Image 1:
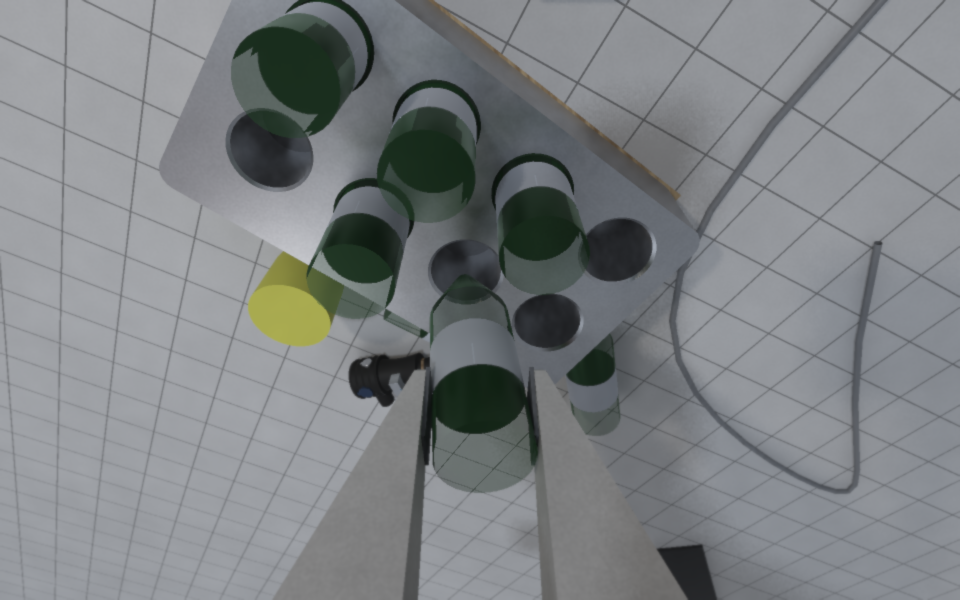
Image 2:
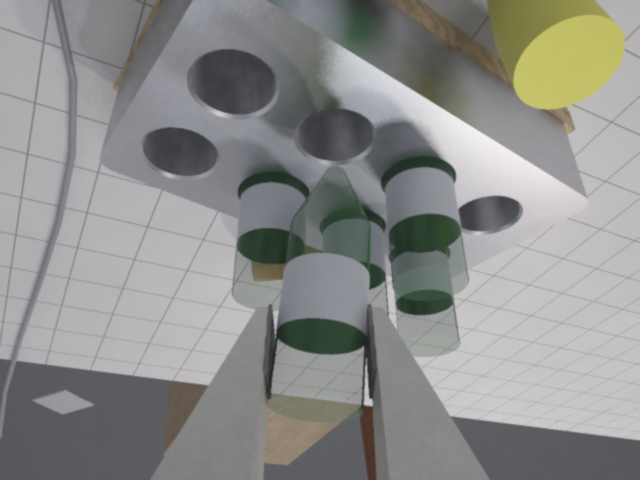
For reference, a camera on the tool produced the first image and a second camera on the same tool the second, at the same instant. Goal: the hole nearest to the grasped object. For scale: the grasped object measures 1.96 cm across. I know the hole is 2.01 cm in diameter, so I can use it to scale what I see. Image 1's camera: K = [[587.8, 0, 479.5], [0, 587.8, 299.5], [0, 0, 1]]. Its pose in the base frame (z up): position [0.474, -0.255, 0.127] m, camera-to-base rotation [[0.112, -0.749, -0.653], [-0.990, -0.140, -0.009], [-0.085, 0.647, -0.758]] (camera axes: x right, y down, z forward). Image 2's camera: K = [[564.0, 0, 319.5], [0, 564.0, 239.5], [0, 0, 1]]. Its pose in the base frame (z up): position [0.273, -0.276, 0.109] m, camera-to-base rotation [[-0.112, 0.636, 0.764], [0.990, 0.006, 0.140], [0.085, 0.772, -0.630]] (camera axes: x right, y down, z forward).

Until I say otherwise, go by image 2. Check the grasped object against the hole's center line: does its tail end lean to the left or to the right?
Left
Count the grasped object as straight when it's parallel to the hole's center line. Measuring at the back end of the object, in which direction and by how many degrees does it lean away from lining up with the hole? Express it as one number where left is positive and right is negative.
+4.8°
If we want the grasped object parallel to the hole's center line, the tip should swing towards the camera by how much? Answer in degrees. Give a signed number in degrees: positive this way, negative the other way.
+0.3
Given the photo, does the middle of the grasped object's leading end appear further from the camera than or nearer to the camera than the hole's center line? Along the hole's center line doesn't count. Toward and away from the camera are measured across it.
Further
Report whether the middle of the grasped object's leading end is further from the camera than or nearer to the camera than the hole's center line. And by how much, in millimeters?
Further, 2.7 mm
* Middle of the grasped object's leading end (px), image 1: x=464, y=281
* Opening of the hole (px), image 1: x=465, y=273
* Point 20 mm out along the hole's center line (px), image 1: x=464, y=313
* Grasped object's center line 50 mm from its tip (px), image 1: x=480, y=414
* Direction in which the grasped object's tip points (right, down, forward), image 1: [-0.08, -0.56, 0.83]
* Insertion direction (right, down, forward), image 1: [0.00, -0.56, 0.83]
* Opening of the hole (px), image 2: x=335, y=138
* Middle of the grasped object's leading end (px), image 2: x=335, y=172
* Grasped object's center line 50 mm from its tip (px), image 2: x=319, y=355
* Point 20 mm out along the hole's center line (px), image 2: x=336, y=199
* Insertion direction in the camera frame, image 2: [0.00, -0.84, 0.54]
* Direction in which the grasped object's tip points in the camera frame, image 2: [0.08, -0.84, 0.54]
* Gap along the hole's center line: 9.1 mm
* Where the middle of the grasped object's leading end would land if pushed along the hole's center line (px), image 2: x=335, y=145
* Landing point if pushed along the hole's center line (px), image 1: x=465, y=264
